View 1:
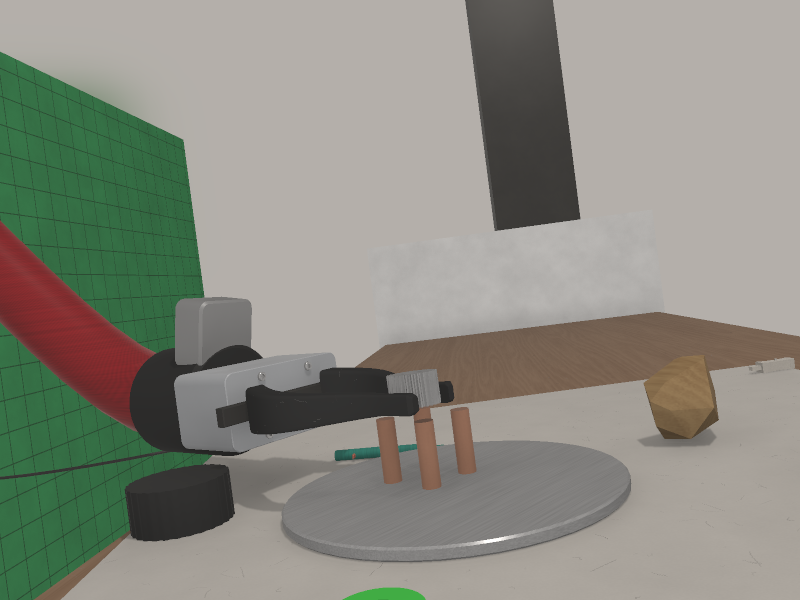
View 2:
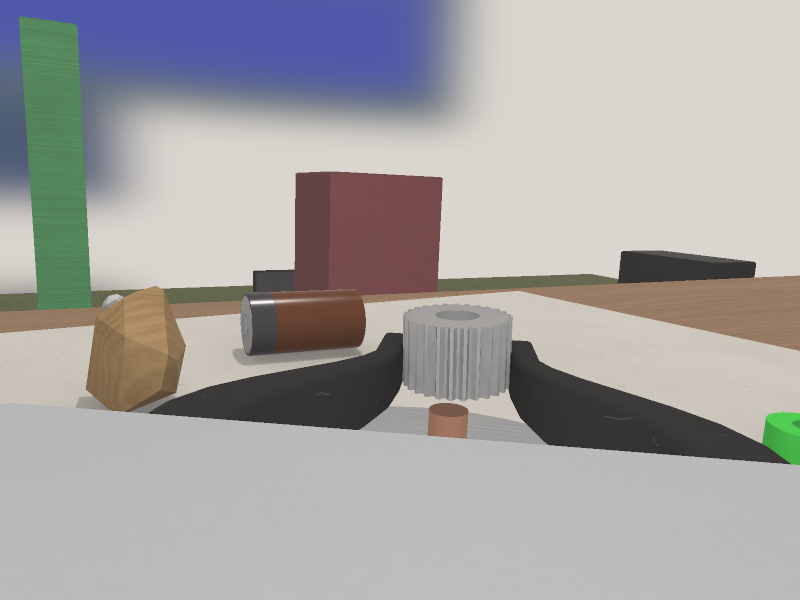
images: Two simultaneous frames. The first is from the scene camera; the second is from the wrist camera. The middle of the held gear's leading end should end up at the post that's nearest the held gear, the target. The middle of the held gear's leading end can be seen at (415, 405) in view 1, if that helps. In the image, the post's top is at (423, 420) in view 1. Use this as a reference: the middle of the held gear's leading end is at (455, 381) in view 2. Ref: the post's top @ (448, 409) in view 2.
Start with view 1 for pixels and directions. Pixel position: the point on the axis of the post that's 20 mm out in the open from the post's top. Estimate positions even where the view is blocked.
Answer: (418, 379)

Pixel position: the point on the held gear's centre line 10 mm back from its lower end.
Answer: (412, 384)

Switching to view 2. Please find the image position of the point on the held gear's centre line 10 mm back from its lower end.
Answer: (456, 339)

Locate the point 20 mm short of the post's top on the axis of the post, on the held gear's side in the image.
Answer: (453, 326)

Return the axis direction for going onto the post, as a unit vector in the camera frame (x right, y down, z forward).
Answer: [-0.04, 0.98, 0.17]

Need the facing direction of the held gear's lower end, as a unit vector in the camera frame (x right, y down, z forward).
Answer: [-0.01, 0.98, 0.21]

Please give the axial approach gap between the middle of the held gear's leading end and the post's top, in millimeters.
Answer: 7.7

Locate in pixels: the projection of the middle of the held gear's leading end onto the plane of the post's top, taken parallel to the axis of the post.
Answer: (453, 413)

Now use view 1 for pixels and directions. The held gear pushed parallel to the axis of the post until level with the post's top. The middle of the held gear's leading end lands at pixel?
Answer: (418, 421)

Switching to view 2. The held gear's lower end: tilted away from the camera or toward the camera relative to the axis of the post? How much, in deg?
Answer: 2° away

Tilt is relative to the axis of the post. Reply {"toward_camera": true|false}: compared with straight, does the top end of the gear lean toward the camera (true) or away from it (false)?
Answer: {"toward_camera": true}

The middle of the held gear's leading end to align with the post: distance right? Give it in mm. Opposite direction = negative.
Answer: -1.3

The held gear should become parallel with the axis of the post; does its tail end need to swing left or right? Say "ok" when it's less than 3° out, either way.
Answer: ok

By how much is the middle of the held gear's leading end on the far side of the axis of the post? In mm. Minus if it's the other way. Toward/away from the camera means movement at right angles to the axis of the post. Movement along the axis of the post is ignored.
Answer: -2.3

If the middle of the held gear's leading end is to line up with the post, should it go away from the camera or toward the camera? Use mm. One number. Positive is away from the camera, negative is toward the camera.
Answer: 2.3

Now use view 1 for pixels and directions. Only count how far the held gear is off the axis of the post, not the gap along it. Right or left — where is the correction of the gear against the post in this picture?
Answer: Right
